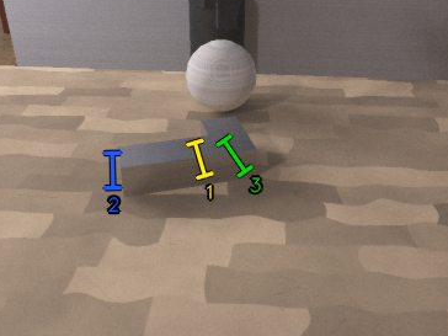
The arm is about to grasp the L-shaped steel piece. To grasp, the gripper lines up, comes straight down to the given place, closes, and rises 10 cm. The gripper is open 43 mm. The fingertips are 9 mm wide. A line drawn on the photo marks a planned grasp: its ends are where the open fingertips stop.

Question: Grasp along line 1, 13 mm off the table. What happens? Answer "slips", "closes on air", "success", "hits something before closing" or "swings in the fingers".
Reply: success
